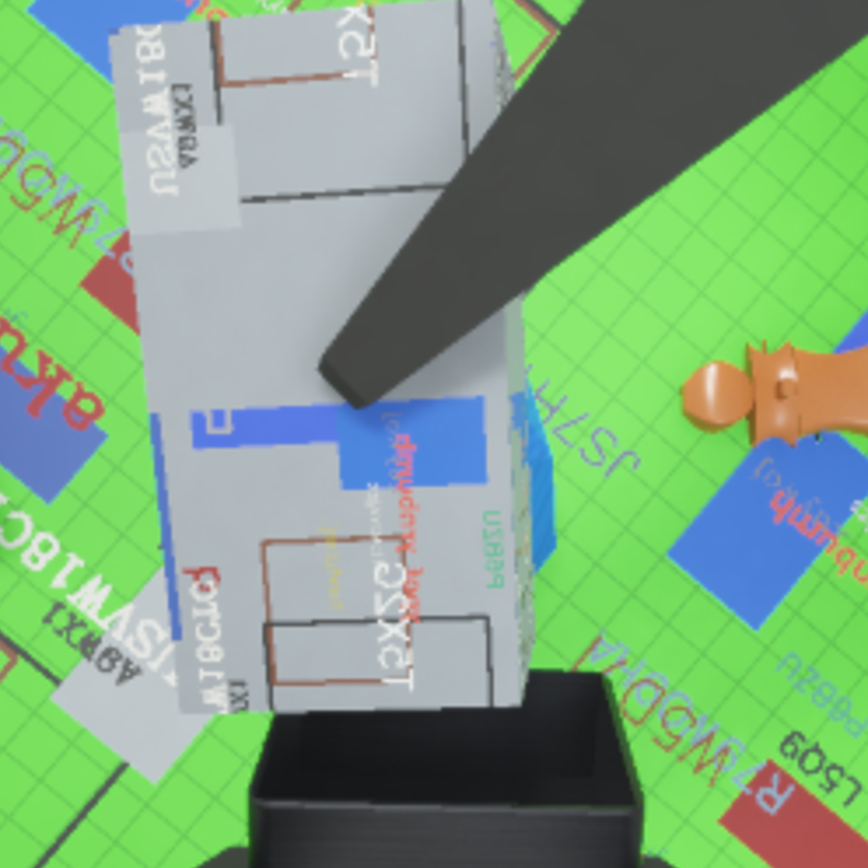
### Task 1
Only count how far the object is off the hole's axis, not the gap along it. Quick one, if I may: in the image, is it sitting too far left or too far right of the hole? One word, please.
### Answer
left
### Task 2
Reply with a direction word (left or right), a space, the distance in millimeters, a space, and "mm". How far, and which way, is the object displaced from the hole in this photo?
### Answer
left 8.7 mm
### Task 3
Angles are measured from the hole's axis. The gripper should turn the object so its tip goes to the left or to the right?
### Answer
So the tip goes to the left.
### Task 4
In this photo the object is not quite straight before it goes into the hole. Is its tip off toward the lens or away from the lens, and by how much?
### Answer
Toward the lens, 9°
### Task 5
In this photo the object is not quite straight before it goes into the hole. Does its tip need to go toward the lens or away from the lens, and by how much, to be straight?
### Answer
Away from the lens, 9°
